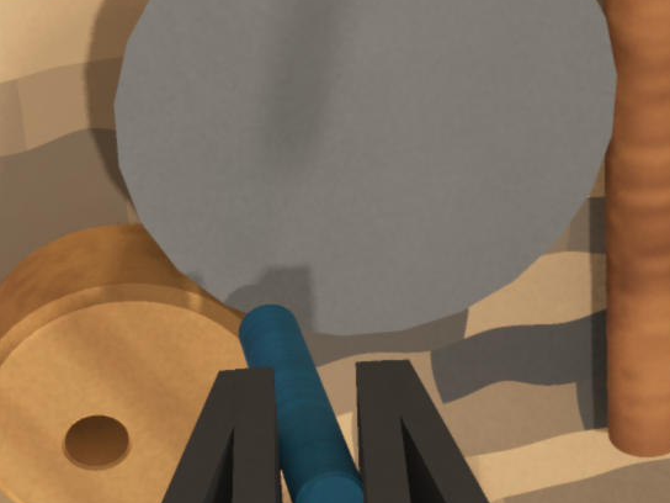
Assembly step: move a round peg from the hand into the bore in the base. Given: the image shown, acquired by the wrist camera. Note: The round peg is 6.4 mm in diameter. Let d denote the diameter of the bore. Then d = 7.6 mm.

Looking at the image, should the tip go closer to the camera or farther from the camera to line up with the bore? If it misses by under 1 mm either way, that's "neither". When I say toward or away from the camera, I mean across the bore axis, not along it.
farther

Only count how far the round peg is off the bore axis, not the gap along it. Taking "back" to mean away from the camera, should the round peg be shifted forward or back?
back

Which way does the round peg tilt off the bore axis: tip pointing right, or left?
left

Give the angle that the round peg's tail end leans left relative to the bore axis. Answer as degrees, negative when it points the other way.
-4

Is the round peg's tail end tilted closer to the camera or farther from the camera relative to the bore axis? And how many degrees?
5° closer

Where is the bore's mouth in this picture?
(97, 442)

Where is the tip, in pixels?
(267, 330)

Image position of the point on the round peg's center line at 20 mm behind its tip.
(302, 423)

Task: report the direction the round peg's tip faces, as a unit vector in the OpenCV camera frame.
[-0.27, -0.38, 0.88]

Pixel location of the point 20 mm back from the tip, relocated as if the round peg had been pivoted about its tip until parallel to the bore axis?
(289, 441)

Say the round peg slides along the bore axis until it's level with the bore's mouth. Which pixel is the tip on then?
(254, 258)

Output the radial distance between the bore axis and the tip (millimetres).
30.9
